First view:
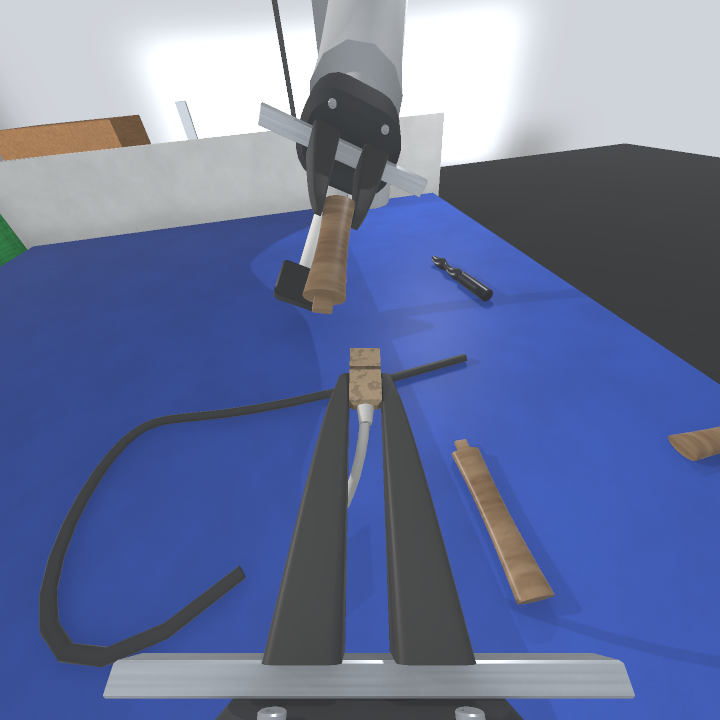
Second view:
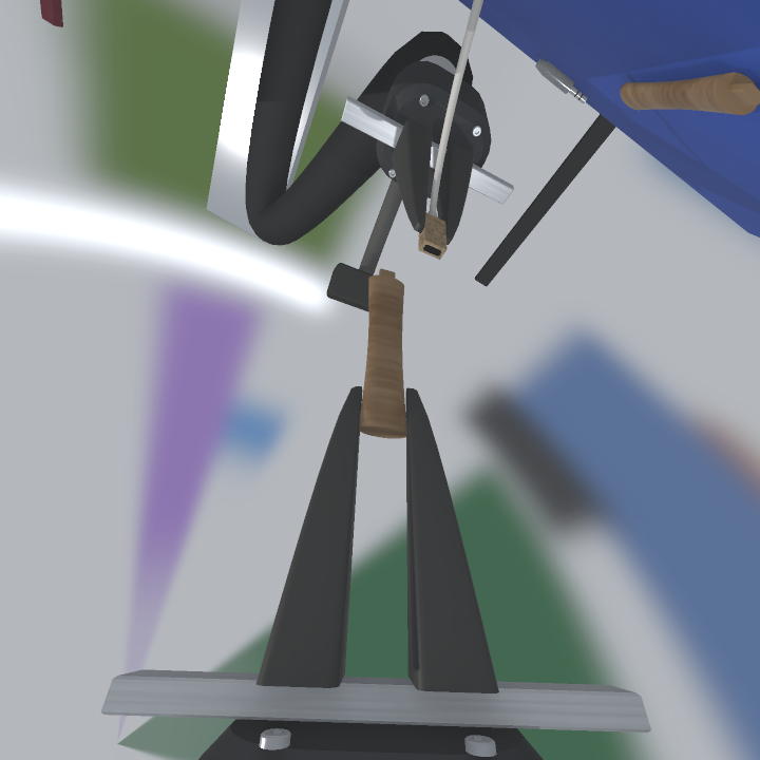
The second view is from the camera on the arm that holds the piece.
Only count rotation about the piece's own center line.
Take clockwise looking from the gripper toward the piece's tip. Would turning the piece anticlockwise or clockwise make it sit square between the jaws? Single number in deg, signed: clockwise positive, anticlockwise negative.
-16

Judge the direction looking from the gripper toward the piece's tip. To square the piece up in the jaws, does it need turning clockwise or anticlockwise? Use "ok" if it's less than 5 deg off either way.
Anticlockwise

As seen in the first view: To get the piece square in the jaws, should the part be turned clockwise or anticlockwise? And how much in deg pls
16 deg clockwise
